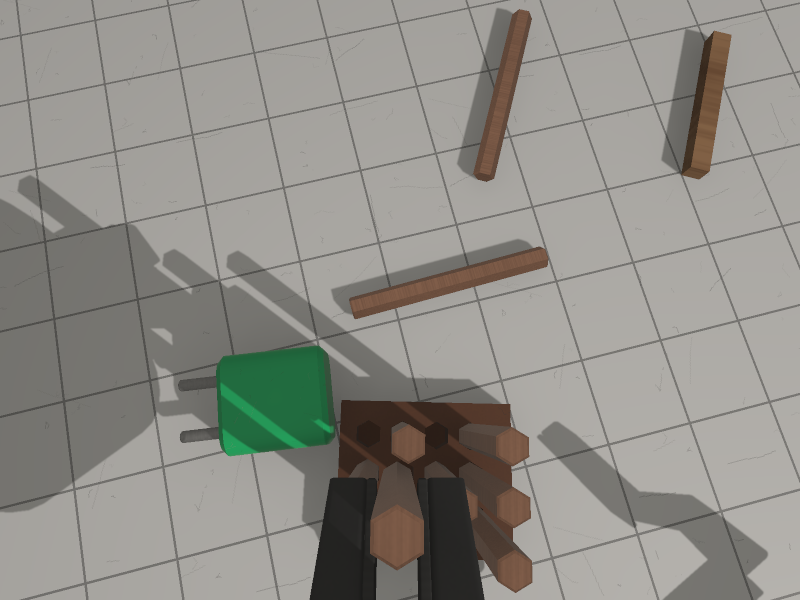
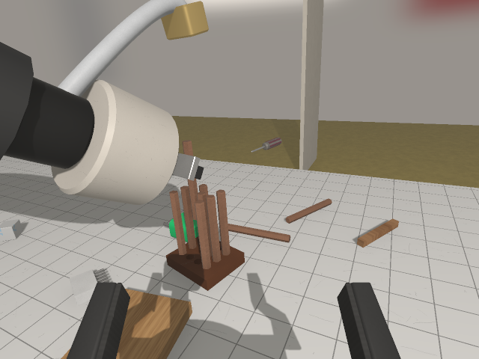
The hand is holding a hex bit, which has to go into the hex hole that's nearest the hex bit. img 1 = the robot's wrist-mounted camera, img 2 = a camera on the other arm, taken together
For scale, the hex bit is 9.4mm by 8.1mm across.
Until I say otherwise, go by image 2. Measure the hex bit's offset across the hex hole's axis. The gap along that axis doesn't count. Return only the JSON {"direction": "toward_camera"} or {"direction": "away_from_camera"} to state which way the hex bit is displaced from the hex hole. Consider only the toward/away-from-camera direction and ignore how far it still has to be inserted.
{"direction": "away_from_camera"}

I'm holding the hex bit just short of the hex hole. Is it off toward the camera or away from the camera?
It's off away from the camera.

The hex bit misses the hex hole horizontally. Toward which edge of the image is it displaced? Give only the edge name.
right
